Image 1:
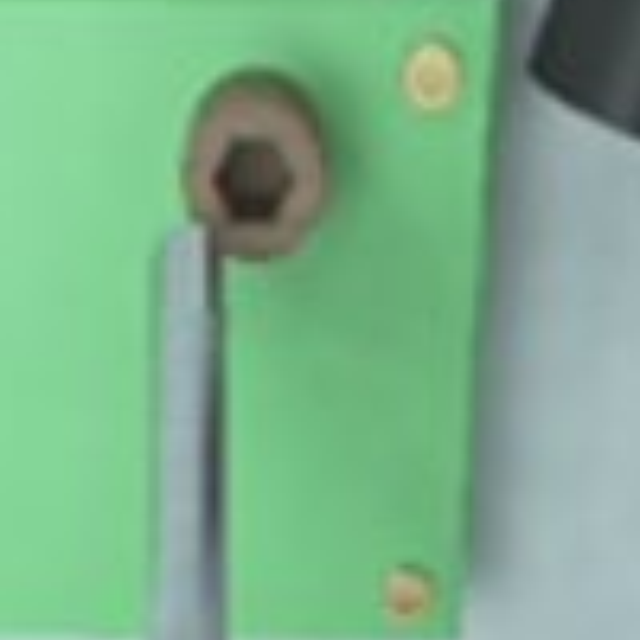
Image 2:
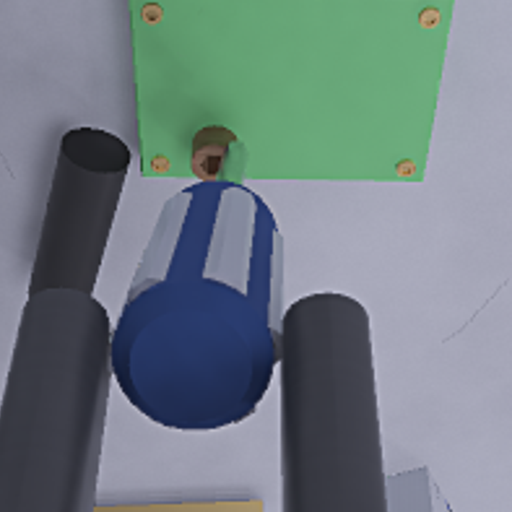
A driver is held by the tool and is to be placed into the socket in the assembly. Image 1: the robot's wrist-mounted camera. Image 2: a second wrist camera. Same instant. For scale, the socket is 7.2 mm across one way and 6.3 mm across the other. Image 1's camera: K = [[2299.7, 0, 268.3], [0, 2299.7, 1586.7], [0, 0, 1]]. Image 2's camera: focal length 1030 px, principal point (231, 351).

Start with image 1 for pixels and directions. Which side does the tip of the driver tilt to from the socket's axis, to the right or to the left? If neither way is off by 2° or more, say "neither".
Left
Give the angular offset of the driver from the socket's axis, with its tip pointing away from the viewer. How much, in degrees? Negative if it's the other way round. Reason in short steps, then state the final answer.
Tip at (186, 252)
30 mm back along its center line: (186, 527)
If it were straight, that would be at (168, 383)
The difference has a component of 151.5 px away from the viewer
At about 13.43 px/mm, that's 151.5 / 13.43 = 11.3 mm
Its back end leans asin(11.3 / 30) = 22° that way, so its tip points toward the viewer
Answer: -22
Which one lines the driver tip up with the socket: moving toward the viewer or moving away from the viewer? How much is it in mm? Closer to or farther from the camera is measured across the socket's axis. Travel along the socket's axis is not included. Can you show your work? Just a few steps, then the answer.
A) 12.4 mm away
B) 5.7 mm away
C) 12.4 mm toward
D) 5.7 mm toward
Image 1: tip at (186, 252), socket at (253, 181)
Image 2: tip at (236, 152), socket at (214, 165)
Let g be the gap along the axis, d the offset away from image 1's camera, and s the offset to the right in image 1
s ≈ -4.9 mm
In image 1 it looks 5.6 mm out along the axis: 0.26 g + 0.96 d + 0.04 s = 5.6
In image 2 it looks -3.6 mm out along the axis: 0.59 g - 0.8 d - 0.07 s = -3.6
Solving: g = 1.1 mm, d = 5.7 mm
Answer: D
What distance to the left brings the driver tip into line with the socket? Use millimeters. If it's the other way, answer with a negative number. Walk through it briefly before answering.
Tip at (186, 252), socket at (253, 181)
Gap along the axis ≈ 1.1 mm
Pushed straight in, it lands at (187, 247)
Its miss has a component of 58.5 px to the left
Scale that way ≈ 12.02 px/mm
Offset = 58.5 / 12.02 = 4.9 mm
Answer: -4.9
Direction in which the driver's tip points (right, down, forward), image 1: [-0.01, -0.94, 0.35]
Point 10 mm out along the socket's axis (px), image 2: (212, 189)
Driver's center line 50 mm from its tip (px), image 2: (224, 207)
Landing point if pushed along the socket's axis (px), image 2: (236, 149)
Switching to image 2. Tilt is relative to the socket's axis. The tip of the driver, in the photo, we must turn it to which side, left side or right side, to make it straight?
left
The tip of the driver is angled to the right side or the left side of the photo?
It is angled to the right side.
